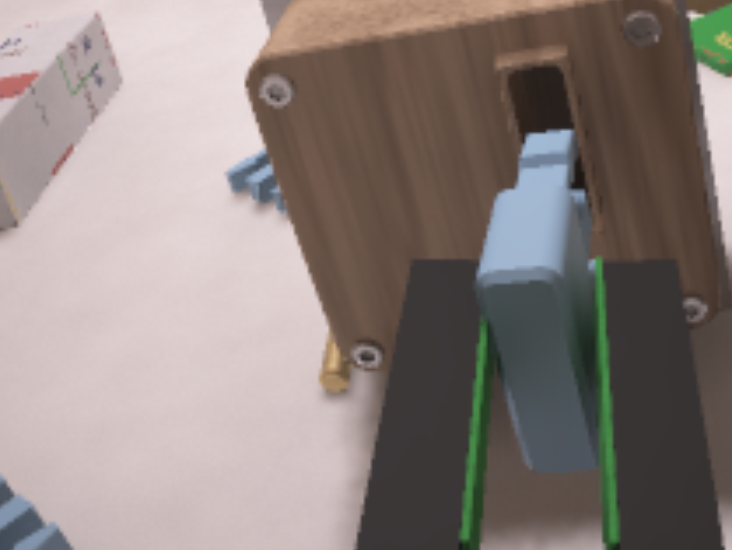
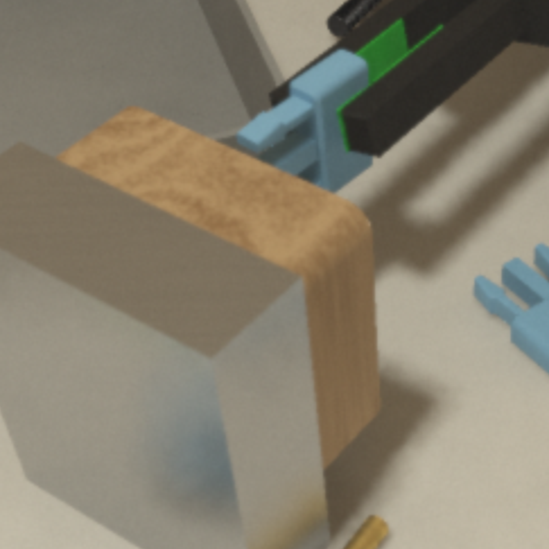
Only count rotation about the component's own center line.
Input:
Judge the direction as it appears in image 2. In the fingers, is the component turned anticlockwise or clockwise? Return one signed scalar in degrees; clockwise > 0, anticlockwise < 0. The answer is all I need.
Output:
10
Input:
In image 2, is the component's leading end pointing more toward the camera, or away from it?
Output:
Toward
